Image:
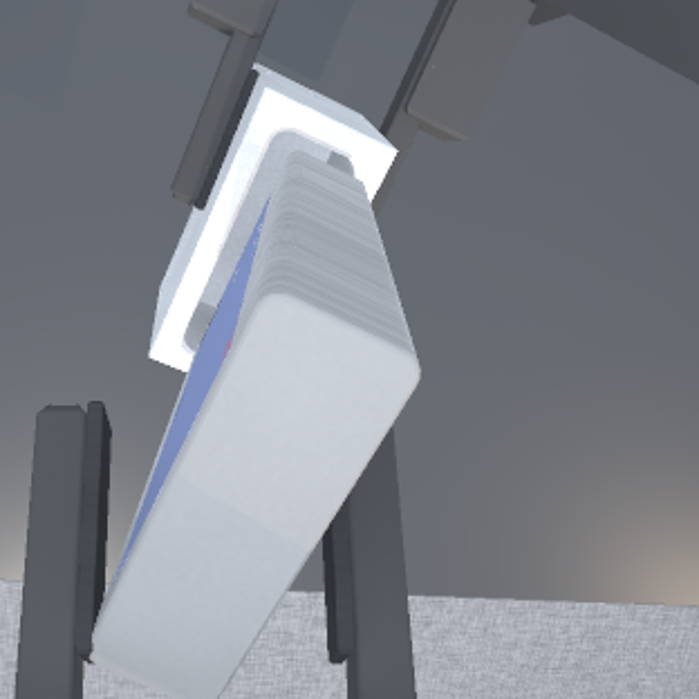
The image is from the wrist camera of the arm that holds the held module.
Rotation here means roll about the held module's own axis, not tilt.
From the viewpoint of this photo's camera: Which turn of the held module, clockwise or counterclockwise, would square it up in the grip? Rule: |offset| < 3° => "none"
counterclockwise
